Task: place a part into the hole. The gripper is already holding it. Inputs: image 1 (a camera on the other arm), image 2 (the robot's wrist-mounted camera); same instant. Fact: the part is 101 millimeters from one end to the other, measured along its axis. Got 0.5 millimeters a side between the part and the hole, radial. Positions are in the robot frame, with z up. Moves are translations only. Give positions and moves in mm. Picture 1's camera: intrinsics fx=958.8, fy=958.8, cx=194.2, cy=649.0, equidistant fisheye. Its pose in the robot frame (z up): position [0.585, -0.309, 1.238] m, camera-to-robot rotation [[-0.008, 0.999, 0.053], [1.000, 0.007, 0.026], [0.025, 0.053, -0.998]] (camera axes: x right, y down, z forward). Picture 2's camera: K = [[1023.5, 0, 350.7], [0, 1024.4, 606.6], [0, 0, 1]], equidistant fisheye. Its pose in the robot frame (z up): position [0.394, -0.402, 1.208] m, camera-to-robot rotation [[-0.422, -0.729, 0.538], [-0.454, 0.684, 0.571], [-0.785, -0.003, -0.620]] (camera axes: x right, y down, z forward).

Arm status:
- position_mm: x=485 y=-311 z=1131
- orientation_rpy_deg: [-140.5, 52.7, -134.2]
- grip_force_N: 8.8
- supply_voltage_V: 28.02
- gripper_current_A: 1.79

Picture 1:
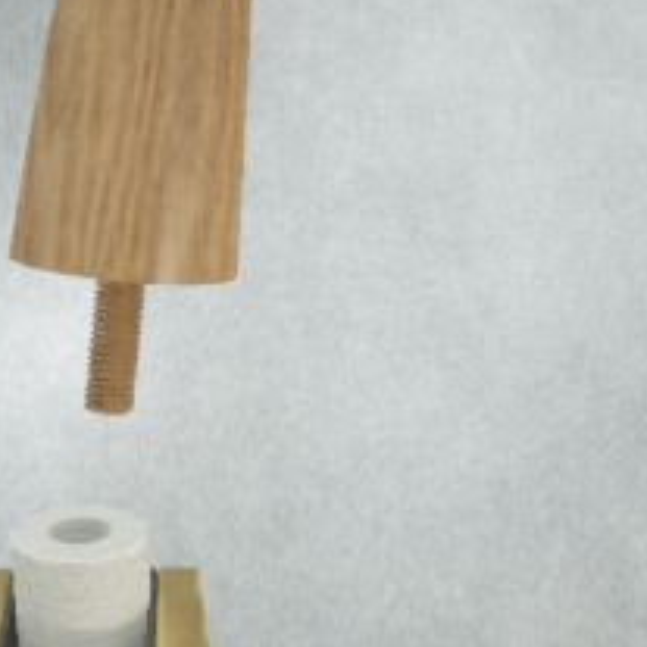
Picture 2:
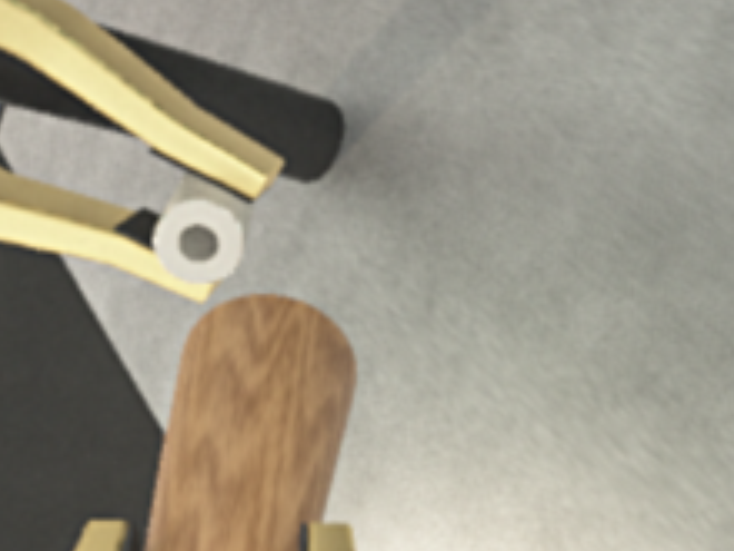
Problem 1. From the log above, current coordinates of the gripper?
x=485 y=-311 z=1131

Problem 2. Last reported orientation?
[-140.5, 52.7, -134.2]

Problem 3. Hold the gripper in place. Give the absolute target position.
x=485 y=-311 z=1131

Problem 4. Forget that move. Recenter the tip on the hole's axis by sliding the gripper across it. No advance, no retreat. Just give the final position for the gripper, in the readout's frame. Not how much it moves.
x=495 y=-314 z=1150
